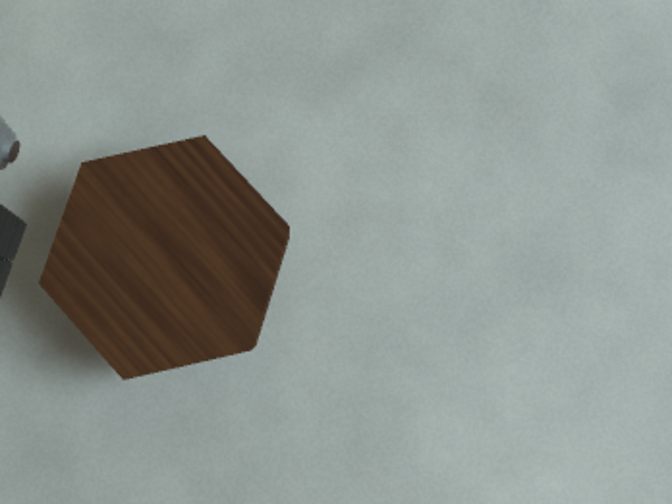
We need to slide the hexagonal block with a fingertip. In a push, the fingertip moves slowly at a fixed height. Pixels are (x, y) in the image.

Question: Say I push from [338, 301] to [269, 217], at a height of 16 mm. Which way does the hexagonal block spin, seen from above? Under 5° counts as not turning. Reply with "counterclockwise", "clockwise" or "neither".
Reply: counterclockwise
